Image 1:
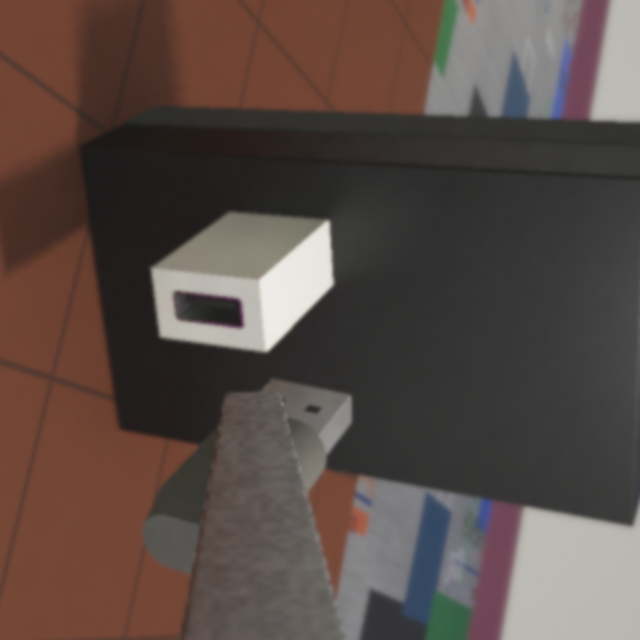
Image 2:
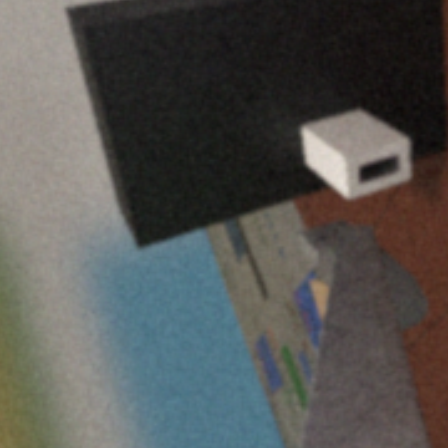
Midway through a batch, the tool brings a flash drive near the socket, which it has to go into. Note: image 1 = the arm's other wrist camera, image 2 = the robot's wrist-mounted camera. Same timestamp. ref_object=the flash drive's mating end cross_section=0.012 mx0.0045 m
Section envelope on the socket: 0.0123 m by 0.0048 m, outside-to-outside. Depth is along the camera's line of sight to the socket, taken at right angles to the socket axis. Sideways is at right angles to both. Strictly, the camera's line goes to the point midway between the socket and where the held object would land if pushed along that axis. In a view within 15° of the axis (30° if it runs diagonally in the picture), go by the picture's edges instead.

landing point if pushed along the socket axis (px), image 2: (285, 196)
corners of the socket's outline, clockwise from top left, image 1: (174, 292), (239, 300), (242, 326), (177, 318)
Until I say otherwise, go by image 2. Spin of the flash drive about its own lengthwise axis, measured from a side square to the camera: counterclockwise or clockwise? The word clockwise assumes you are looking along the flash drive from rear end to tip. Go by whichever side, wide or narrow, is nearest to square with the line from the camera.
clockwise
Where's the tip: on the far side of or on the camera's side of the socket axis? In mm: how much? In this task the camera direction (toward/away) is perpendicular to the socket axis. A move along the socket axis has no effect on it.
camera's side, 17.9 mm
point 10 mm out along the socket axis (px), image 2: (397, 182)
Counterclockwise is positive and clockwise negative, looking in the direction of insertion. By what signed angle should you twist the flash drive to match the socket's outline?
+3°
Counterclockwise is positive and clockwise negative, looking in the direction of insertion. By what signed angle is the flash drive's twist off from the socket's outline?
-3°
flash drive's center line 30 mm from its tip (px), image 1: (210, 519)
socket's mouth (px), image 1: (208, 309)
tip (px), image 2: (321, 233)
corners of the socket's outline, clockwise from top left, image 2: (359, 167), (397, 155), (398, 170), (360, 182)
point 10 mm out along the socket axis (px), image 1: (178, 334)
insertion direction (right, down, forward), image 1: [0.45, -0.37, 0.81]
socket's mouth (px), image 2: (379, 168)
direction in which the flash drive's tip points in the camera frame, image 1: [0.45, -0.37, 0.81]
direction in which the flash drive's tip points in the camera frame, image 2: [-0.46, -0.33, 0.82]
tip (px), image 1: (311, 400)
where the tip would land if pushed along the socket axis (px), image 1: (368, 333)
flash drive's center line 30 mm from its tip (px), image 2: (387, 299)
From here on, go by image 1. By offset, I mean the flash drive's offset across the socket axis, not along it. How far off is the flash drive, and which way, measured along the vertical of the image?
20.8 mm toward the bottom
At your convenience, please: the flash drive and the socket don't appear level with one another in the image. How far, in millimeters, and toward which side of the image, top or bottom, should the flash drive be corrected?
Toward the top, 20.8 mm
